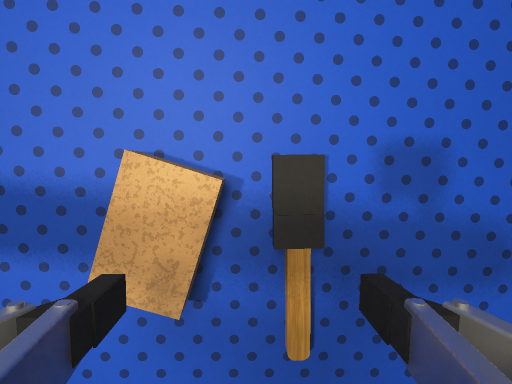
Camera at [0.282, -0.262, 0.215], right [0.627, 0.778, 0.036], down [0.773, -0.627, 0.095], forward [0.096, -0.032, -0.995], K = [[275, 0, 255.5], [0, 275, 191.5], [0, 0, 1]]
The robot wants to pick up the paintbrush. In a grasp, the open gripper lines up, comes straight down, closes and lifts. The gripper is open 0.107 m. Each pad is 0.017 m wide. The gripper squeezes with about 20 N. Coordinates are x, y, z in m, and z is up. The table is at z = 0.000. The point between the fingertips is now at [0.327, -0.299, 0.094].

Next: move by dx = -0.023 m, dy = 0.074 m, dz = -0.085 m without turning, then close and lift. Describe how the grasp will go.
It's held firmly, and lifts cleanly.

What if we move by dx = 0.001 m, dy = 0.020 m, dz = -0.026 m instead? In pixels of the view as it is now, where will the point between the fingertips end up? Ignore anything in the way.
[275, 249]

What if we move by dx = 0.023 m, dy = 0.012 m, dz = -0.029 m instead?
[287, 286]

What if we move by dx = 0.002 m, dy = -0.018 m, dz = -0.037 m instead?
[223, 284]

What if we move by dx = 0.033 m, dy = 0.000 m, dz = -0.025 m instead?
[282, 315]

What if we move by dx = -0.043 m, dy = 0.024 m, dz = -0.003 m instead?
[225, 186]

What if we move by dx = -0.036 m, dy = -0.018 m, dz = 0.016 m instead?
[150, 272]

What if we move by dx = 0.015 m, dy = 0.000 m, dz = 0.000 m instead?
[265, 315]

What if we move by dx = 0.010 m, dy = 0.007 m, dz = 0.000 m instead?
[270, 298]
